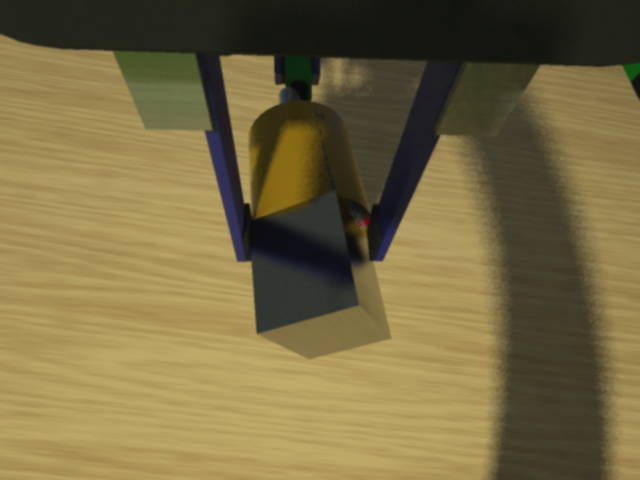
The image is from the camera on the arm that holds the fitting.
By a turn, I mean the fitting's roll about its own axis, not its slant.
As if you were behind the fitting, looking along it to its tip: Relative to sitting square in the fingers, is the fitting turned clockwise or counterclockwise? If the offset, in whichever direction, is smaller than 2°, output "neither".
counterclockwise
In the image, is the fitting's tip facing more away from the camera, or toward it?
away
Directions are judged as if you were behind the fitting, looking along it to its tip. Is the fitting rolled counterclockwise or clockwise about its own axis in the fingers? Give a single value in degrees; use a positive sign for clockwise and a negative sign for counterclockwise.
-25
